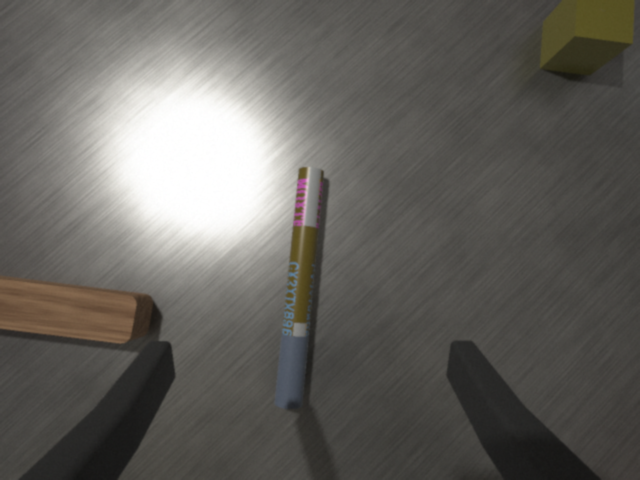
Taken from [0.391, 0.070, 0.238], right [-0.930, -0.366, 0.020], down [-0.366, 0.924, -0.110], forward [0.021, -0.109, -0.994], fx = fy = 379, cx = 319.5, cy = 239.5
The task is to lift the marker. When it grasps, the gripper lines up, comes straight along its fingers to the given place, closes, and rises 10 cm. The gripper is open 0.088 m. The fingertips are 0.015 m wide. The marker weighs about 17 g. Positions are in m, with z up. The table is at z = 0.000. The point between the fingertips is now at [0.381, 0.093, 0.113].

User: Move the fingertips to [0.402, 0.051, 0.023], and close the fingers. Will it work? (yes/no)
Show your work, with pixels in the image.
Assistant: Open fingertips: [228, 242] and [383, 243]
Their height above the table: 0.023 m
Way in: clear.
Between the pads: nothing. They close 0.005 m short of it.
Answer: no
